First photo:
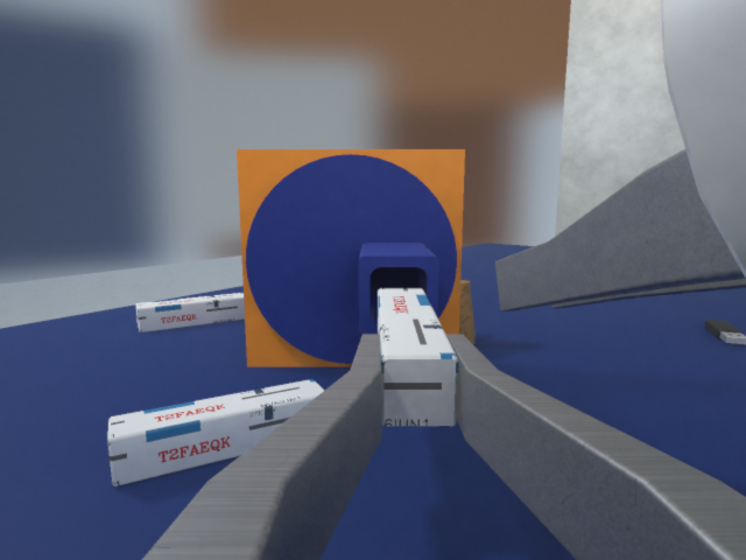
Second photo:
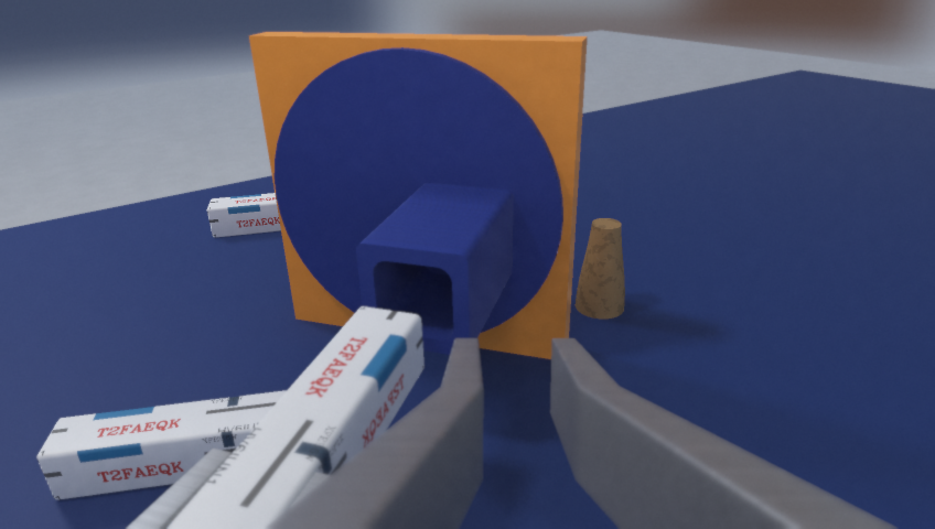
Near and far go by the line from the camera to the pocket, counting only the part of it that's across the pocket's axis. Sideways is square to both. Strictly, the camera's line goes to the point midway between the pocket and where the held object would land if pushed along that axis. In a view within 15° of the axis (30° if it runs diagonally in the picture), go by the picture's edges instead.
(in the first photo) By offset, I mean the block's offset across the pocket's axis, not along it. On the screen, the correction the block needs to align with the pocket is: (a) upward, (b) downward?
(a) upward
